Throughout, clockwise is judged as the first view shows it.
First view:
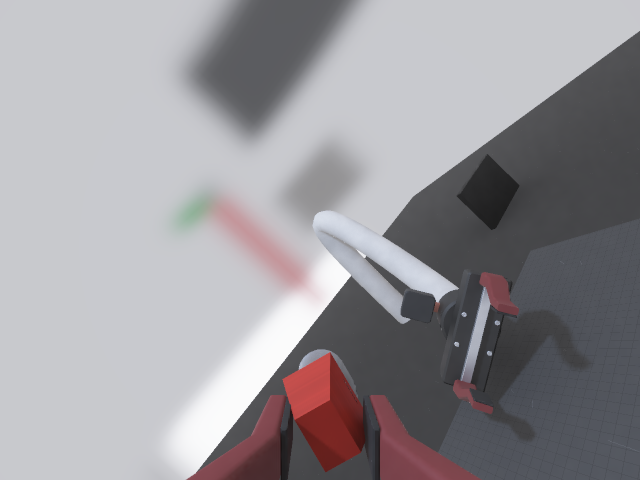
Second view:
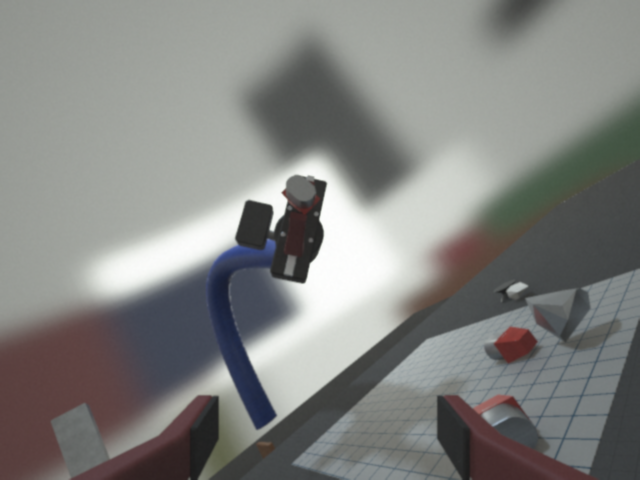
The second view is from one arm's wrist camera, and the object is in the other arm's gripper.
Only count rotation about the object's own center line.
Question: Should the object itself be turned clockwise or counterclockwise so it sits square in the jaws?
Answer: Clockwise
